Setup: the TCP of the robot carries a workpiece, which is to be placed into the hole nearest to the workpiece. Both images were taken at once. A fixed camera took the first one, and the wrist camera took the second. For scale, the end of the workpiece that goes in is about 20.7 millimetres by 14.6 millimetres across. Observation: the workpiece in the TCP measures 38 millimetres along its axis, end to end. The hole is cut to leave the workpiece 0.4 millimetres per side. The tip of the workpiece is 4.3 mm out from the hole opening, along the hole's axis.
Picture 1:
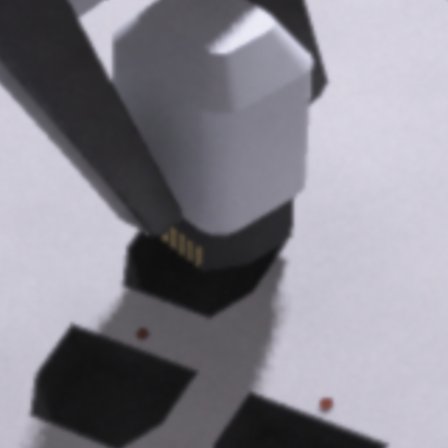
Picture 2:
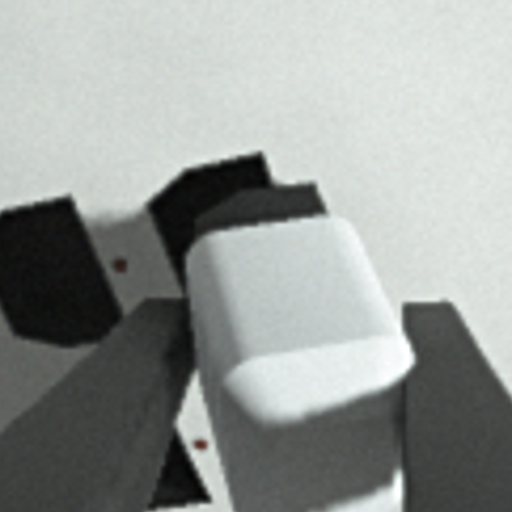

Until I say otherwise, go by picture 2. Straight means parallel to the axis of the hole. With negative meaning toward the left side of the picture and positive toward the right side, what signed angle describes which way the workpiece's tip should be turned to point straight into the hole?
+16.8°

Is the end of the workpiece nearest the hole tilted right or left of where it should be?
left

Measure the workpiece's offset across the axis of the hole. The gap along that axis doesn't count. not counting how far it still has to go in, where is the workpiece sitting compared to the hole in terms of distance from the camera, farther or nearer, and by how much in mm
nearer, 1.1 mm

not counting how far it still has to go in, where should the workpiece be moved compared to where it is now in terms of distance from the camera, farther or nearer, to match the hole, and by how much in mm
farther, 1.1 mm

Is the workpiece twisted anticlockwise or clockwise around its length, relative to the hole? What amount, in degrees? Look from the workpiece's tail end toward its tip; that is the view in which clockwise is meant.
clockwise, 14.9°

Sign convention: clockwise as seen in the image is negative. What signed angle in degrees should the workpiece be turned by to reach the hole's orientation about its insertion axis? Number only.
14.9

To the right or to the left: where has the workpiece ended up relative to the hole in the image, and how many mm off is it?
To the right, 4.0 mm

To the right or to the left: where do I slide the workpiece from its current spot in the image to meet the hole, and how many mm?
To the left, 4.0 mm
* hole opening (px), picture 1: (194,261)
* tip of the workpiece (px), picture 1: (207,224)
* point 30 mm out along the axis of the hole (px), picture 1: (144,128)
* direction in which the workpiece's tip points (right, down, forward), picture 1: [0.05, 0.78, 0.63]
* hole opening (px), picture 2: (227,241)
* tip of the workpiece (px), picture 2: (257,259)
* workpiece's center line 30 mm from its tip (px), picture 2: (315,424)
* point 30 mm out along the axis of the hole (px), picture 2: (195,393)
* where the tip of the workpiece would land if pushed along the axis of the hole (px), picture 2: (260,240)
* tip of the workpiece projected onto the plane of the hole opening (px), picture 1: (213,242)

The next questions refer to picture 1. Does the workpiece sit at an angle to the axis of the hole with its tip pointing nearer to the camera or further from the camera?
nearer

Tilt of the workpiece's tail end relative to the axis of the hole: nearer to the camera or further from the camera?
further
